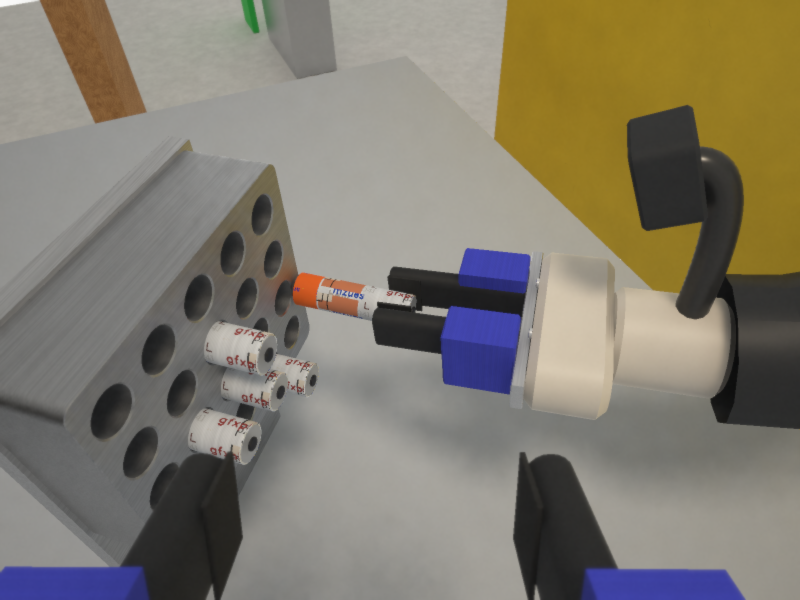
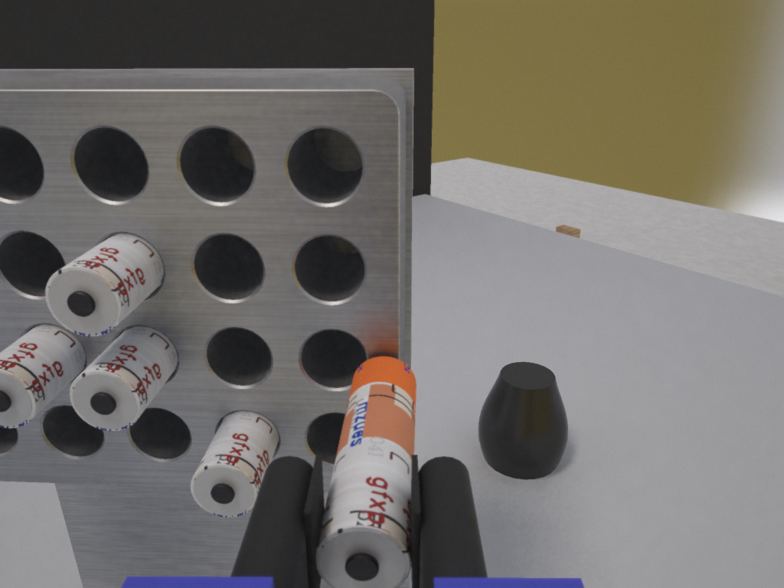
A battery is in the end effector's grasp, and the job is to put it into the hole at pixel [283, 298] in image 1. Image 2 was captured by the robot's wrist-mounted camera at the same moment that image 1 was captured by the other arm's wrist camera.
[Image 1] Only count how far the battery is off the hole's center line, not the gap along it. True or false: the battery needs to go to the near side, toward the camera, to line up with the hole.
True
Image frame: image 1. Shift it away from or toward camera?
Toward
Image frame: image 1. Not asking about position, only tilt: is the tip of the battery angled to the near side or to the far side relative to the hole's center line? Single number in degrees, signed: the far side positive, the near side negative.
0
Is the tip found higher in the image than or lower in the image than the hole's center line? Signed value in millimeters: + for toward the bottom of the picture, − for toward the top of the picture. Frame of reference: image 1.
-7.0
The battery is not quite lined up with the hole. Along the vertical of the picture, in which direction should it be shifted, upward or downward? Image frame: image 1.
Downward
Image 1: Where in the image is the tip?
(299, 288)
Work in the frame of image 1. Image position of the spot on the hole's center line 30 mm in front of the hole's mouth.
(336, 309)
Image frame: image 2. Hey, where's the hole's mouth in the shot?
(333, 360)
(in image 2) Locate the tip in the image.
(384, 383)
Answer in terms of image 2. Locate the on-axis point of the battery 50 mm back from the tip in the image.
(369, 507)
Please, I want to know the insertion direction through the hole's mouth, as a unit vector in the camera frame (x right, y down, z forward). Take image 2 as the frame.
[0.05, -0.39, 0.92]
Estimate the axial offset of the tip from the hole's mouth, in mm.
1.4 mm
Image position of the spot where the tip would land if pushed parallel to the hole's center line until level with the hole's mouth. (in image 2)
(384, 381)
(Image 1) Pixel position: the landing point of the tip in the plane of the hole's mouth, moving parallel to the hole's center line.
(297, 288)
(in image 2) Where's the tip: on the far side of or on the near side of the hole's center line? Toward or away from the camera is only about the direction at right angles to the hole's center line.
Far side
